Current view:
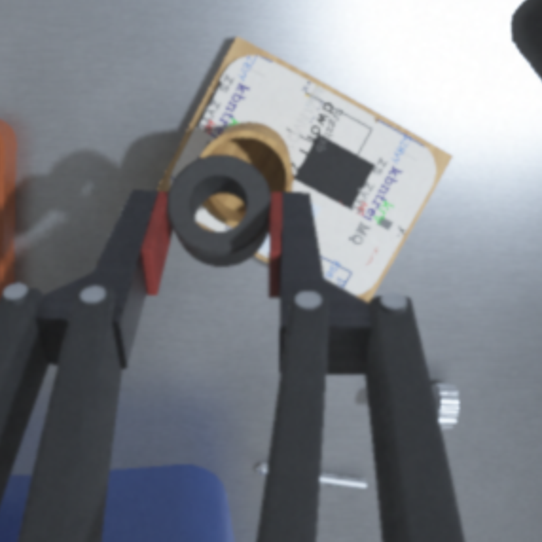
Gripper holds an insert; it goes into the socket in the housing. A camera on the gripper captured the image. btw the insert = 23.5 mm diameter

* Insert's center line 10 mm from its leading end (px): (219,208)
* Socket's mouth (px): (243,180)
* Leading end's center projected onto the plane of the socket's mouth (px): (230,200)
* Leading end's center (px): (222,219)

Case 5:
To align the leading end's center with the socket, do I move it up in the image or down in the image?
Up

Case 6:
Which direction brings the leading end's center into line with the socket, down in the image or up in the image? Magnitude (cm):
Up, 0.56 cm

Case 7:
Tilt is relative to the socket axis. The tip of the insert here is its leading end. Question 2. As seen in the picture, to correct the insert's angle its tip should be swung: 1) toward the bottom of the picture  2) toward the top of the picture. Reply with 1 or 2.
2
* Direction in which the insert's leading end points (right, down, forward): [0.00, 0.25, 0.97]
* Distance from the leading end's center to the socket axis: 0.68 cm
